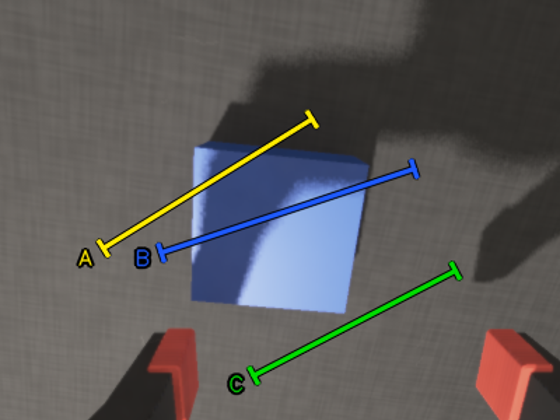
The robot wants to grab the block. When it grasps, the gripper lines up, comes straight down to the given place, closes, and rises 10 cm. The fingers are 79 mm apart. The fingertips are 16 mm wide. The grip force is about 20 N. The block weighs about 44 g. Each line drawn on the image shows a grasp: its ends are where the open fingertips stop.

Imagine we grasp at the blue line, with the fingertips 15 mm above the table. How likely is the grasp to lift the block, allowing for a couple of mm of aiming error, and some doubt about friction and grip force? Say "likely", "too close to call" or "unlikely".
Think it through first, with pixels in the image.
Open fingertips: (161, 252) and (414, 168)
Way in: clear.
The fingers overlap it by 9 mm from their tips.
Width at the pads: 56 mm
Once gripped, the pads press on it about 10° from head-on.
Weight: about 44 g
Center of mass: (275, 225), 5 mm horizontally from the middle of where it's gripped
The pads can hold that.
Answer: likely
